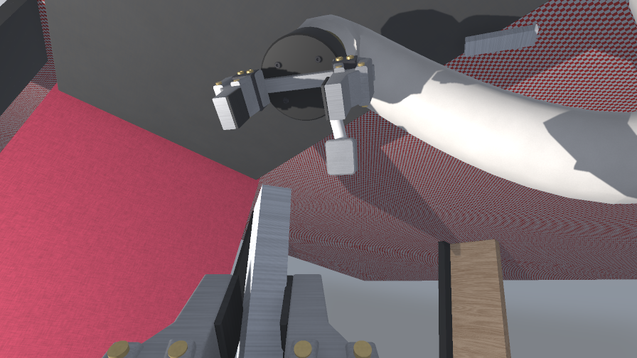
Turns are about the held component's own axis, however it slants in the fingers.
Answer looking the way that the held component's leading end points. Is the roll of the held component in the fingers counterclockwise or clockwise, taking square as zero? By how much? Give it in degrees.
18° clockwise
